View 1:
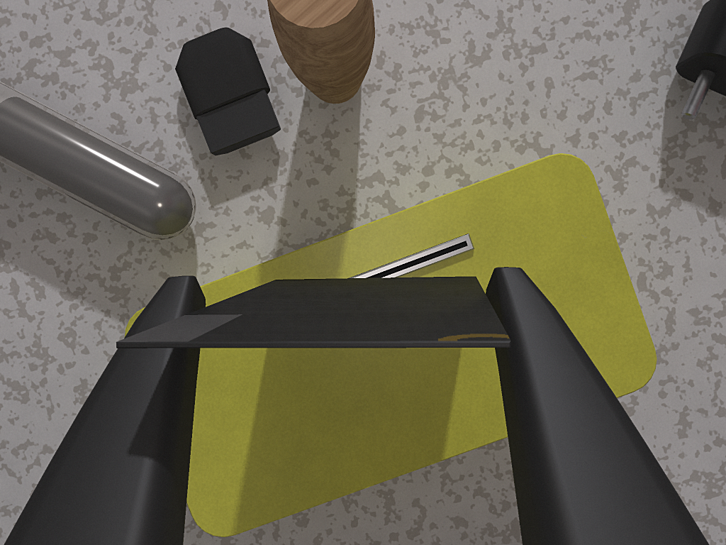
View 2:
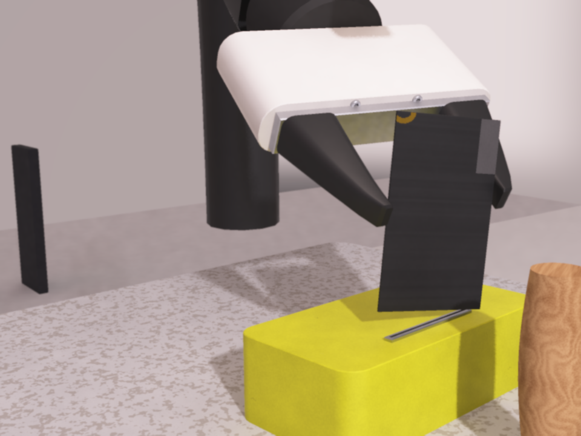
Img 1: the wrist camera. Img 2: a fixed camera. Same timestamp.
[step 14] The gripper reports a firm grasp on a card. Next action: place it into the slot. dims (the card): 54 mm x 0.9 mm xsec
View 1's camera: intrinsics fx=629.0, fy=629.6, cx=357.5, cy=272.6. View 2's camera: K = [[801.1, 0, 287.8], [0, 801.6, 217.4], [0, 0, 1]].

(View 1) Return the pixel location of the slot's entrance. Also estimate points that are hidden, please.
(374, 277)

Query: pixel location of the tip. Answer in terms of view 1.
(373, 279)

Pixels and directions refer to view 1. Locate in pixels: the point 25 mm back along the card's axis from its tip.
(362, 290)

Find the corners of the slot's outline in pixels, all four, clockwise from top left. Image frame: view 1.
(284, 308), (463, 241), (464, 246), (286, 313)

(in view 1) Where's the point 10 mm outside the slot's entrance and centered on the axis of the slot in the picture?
(374, 279)

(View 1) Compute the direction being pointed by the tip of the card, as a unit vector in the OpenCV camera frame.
[0.13, -0.09, 0.99]

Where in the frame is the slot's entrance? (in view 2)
(429, 322)

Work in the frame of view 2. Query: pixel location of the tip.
(430, 310)

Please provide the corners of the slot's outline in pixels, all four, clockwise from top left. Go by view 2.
(390, 336), (463, 309), (466, 309), (392, 337)

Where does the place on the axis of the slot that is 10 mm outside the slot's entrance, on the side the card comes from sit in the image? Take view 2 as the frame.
(430, 300)

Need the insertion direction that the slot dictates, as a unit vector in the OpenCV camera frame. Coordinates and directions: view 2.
[0.01, 0.98, 0.20]

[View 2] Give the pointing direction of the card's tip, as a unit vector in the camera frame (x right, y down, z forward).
[-0.08, 0.99, 0.12]

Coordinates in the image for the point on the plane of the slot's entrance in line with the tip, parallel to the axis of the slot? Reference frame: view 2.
(429, 322)

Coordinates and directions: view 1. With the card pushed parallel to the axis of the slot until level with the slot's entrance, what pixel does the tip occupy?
(373, 278)

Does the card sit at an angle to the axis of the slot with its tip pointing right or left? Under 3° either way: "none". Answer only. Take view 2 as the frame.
left

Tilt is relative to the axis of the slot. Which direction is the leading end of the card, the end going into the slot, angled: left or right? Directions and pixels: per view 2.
left

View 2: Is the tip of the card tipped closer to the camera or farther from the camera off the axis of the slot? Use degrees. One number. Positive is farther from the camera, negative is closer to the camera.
-6

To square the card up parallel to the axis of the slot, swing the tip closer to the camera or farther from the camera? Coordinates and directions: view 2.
farther

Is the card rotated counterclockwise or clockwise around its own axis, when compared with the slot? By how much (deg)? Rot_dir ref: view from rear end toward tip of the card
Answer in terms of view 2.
19° clockwise

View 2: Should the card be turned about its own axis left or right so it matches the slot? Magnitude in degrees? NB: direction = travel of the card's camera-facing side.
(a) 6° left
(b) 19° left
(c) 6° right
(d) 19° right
d

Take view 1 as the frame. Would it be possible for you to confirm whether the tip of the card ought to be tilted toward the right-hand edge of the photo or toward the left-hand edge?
It ought to be tilted toward the left-hand edge.

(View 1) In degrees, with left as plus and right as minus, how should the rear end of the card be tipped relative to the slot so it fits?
-7°

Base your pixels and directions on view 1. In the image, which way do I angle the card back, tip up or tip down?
Tip down

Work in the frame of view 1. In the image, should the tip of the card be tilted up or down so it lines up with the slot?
down
